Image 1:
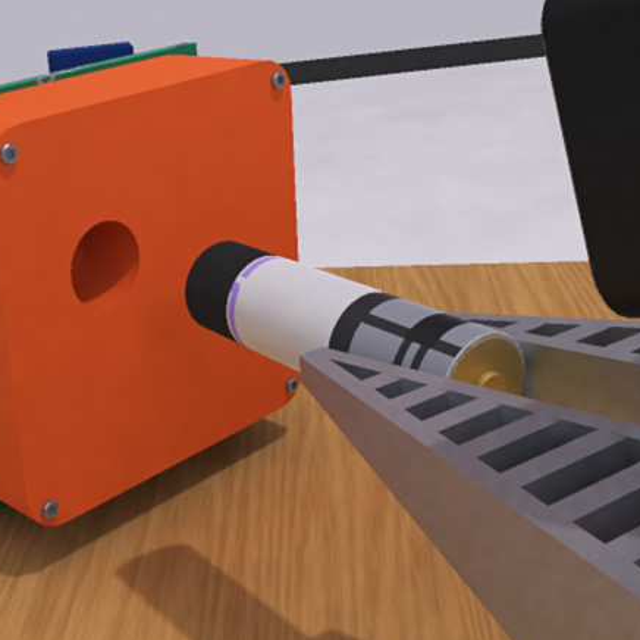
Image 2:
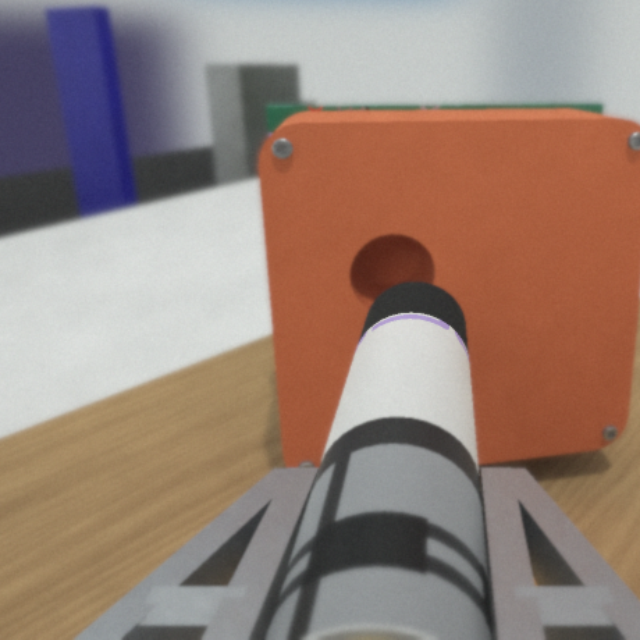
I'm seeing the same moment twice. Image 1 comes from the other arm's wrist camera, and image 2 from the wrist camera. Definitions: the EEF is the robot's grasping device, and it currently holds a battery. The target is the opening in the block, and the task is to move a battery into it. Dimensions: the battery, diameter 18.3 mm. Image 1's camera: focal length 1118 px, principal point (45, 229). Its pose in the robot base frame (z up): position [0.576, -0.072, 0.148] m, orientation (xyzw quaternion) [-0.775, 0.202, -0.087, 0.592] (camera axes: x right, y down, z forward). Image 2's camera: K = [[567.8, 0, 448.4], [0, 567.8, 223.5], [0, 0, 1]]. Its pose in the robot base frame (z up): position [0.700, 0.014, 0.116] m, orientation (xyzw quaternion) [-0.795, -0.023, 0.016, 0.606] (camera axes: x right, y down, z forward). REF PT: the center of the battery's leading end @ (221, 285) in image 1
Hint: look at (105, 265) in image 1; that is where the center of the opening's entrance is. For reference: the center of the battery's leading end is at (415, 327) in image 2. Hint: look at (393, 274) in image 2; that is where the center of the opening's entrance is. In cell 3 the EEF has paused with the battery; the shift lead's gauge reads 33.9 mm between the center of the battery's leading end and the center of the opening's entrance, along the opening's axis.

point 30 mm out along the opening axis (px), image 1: (203, 293)
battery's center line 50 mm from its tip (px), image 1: (410, 360)
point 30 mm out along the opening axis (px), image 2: (407, 330)
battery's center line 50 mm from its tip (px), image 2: (391, 555)
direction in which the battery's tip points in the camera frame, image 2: [-0.01, -0.26, 0.96]
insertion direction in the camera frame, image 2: [-0.18, -0.26, 0.95]
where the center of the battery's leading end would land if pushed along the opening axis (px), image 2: (397, 265)
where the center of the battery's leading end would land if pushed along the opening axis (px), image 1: (108, 254)
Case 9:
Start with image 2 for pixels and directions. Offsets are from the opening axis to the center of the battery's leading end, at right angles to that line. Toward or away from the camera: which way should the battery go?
Away from the camera
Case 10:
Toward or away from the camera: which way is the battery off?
Toward the camera
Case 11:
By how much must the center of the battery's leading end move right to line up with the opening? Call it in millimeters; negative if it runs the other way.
-1.6
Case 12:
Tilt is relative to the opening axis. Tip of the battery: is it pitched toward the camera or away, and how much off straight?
Away, 2°
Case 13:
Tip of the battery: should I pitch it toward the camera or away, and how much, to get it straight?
Toward, 2°
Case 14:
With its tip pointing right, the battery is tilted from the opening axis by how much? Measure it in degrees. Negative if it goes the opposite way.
10
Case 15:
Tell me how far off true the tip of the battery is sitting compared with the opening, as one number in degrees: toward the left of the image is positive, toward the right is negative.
-10°
